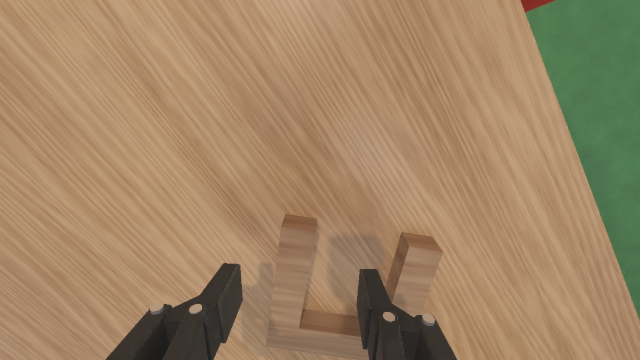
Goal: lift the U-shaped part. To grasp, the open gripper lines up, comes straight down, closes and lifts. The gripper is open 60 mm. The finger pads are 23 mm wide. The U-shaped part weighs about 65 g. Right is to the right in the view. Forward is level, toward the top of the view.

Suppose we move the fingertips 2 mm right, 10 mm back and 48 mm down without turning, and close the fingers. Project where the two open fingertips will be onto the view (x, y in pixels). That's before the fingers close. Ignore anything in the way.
[265, 248] and [351, 251]

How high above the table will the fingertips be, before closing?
6 mm

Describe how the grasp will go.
It's held firmly, and lifts cleanly.
